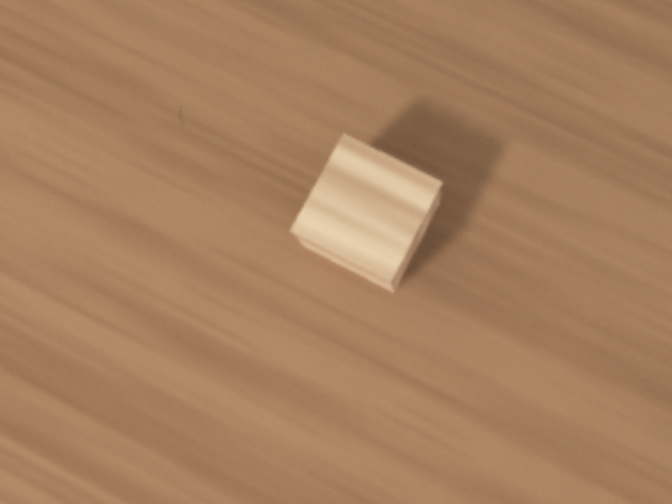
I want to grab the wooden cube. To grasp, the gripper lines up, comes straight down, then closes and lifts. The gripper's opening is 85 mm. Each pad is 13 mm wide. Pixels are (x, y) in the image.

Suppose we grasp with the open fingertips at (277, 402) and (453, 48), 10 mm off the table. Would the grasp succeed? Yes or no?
Yes
